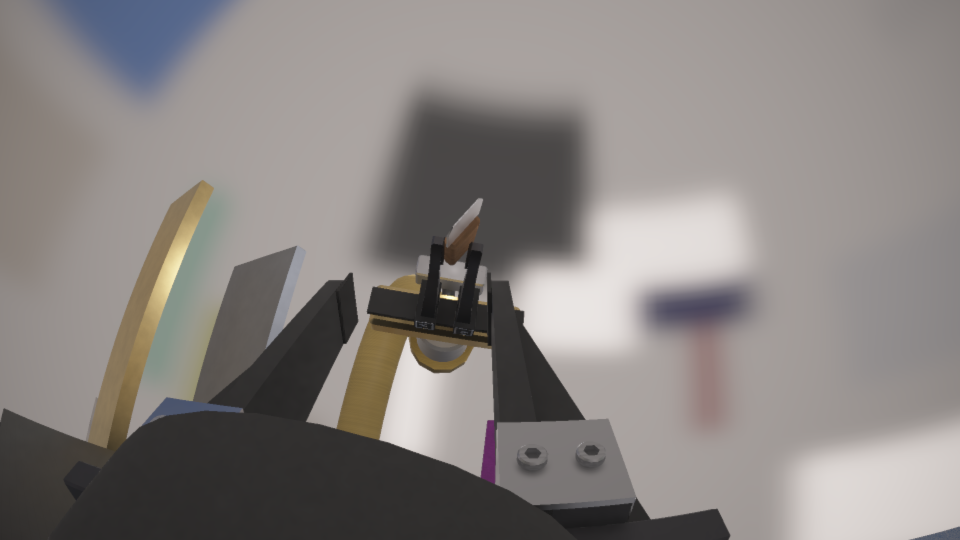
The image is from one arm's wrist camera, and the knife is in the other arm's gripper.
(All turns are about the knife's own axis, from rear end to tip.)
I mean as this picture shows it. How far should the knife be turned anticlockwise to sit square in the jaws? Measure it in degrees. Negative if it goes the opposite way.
32
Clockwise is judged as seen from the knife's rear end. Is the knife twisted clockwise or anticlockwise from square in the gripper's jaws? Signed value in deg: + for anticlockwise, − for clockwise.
32
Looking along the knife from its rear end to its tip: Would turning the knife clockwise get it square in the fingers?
Yes
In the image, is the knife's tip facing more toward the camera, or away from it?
Toward
